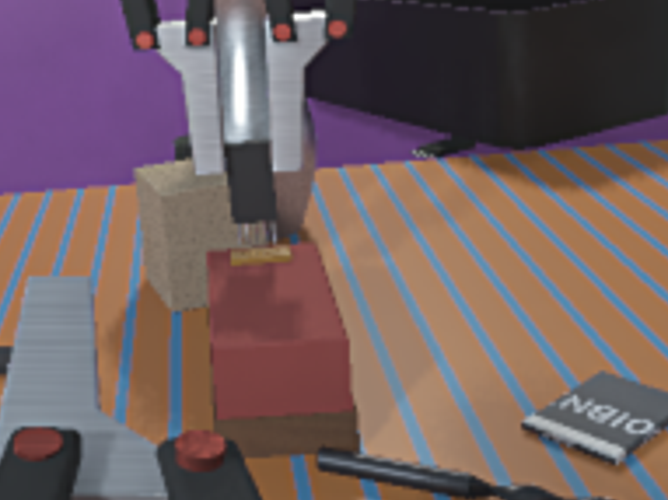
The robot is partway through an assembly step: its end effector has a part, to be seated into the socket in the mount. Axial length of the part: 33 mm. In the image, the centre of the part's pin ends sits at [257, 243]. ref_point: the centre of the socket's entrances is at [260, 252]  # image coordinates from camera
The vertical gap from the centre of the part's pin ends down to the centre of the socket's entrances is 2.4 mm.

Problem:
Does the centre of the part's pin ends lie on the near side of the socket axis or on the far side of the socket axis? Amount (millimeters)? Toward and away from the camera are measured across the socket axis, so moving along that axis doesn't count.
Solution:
Unclear from this view: somewhere between 0.0 mm and 13.0 mm to the far side. I'd look again from closer, or from another side.

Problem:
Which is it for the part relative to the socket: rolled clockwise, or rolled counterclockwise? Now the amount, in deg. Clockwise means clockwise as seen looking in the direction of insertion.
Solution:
Can't tell exactly from this view: probably between 10° clockwise and 34° counterclockwise. A closer look or another angle would help.
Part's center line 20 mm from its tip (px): [251, 181]
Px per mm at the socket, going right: 3.3
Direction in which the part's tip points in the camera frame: [0.14, 0.95, 0.29]
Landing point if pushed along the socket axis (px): [258, 250]
